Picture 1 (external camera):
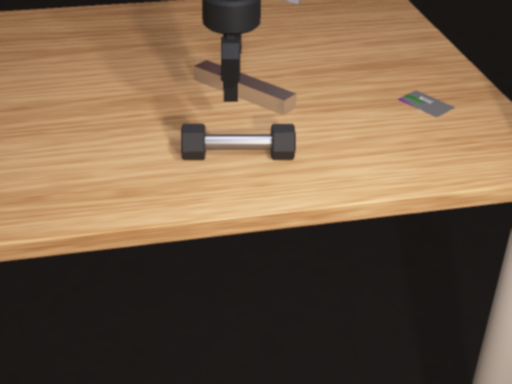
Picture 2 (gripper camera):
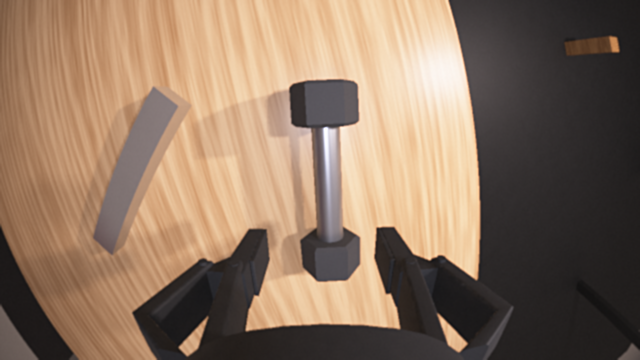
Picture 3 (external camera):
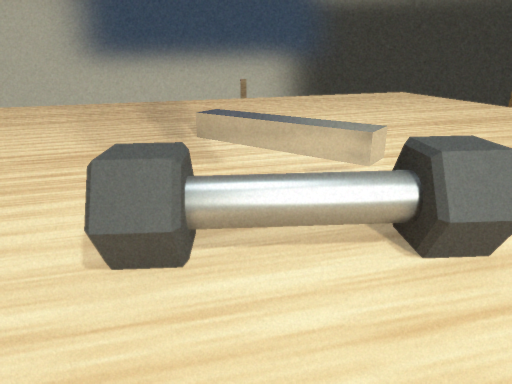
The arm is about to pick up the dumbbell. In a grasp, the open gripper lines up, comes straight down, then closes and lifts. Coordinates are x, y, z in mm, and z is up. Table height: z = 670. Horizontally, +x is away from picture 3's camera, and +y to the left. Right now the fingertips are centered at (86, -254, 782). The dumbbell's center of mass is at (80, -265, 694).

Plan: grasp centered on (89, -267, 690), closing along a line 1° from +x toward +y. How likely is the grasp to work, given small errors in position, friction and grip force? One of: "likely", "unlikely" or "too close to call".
likely
